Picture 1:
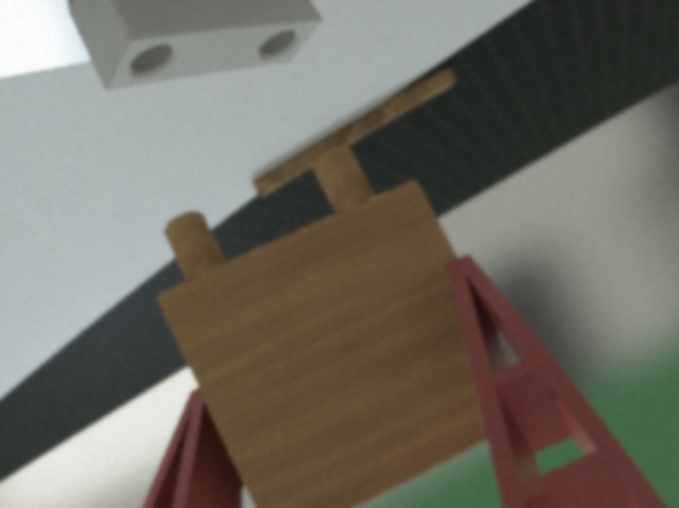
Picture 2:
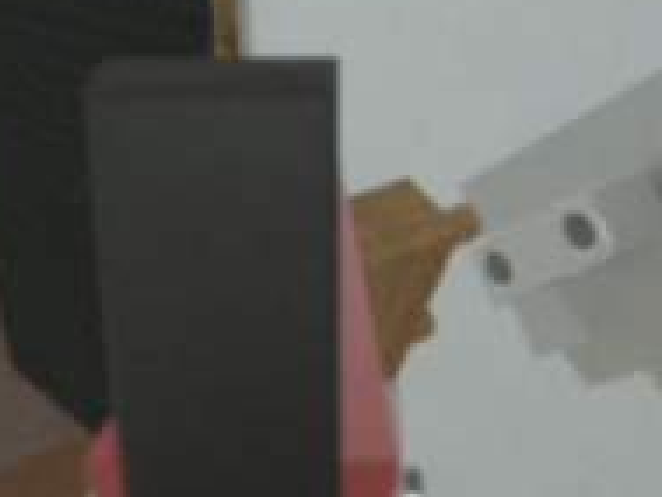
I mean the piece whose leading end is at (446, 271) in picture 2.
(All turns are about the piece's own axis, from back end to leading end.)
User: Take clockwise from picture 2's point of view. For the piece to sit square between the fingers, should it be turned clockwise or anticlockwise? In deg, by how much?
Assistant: Anticlockwise, 25.7°
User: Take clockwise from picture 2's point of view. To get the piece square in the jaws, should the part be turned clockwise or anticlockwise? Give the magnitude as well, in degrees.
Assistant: Anticlockwise, 25.7°
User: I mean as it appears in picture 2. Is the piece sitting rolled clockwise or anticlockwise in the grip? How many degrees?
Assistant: Clockwise, 25.7°
